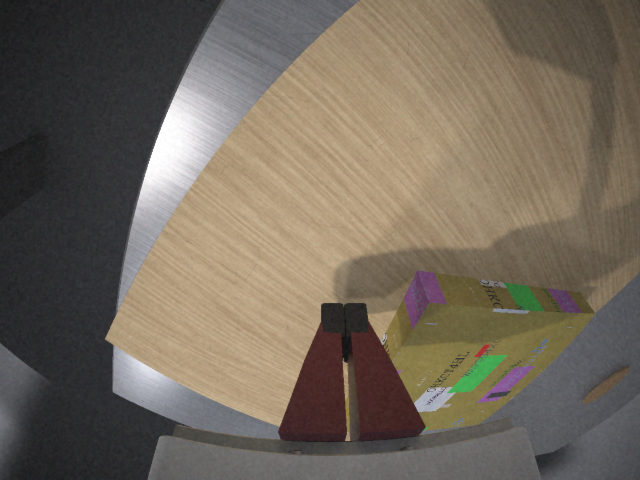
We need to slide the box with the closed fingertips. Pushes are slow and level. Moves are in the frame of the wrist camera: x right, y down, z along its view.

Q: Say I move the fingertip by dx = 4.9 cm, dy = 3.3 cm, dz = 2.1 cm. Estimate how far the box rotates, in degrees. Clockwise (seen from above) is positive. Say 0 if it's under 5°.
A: 0

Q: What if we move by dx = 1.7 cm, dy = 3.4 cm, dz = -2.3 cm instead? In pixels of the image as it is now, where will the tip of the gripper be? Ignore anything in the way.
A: (385, 402)
